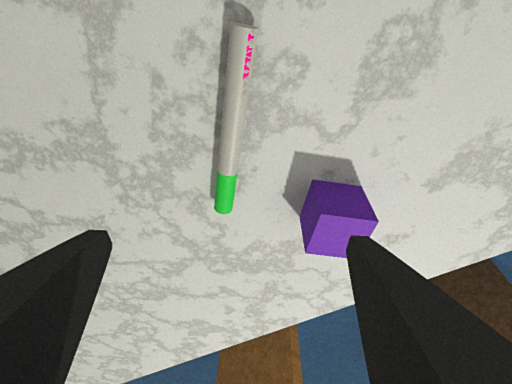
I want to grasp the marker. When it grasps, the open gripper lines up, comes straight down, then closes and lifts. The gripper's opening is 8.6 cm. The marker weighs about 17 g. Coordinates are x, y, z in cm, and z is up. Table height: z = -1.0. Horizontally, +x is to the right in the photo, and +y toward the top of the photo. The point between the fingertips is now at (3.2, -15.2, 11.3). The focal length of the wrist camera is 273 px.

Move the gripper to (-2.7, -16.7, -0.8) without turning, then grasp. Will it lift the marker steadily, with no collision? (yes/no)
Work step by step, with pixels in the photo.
Open fingertips: (109, 130) and (224, 132)
Their height above the table: 0.2 cm
Way in: a finger hits the marker at (228, 145).
Answer: no
